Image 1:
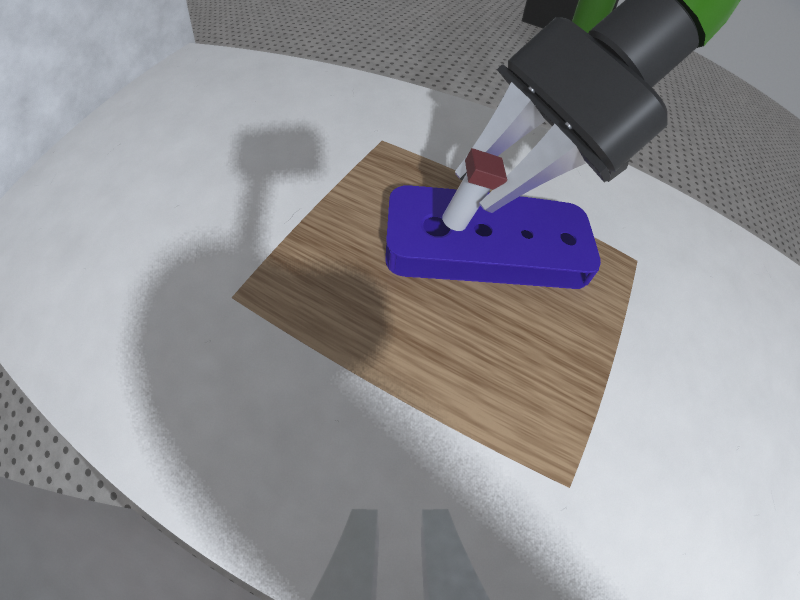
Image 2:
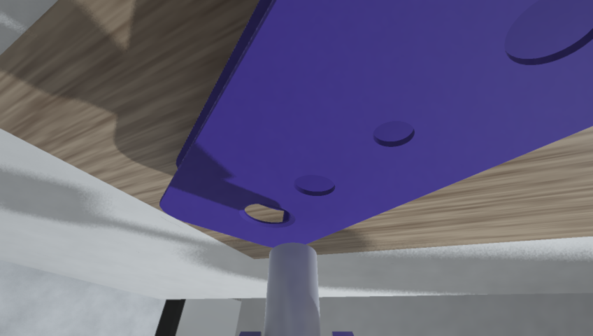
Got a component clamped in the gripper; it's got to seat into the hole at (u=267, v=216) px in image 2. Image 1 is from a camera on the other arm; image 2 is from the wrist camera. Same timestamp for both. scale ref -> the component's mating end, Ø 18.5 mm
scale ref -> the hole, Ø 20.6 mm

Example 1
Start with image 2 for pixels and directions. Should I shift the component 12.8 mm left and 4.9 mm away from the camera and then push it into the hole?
Not yet. Tilt the component's tail end 4.7 deg left and 13.1 deg away from the camera, pivoting on its leading end. Then make that move, and push it straight in.
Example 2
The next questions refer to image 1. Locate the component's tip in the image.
(454, 220)
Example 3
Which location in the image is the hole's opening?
(437, 225)
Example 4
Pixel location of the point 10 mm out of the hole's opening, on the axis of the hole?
(438, 216)
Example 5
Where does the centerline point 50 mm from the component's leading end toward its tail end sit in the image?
(485, 170)
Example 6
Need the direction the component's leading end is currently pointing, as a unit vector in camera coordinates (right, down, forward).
[-0.30, 0.51, 0.81]
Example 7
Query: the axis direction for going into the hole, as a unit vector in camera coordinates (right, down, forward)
[-0.06, 0.51, 0.85]
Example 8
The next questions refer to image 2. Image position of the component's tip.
(292, 255)
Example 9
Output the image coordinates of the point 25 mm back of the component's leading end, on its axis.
(292, 324)
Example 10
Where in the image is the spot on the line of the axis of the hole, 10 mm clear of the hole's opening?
(263, 238)
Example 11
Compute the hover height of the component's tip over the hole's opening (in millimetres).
16.7 mm
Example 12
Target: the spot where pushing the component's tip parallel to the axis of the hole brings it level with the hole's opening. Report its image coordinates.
(297, 216)
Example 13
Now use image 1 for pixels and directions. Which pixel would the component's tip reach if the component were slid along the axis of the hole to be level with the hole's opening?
(450, 235)
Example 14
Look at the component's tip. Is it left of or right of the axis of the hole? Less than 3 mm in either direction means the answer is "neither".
right
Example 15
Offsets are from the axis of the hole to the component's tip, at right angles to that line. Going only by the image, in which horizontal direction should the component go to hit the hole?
Leftward
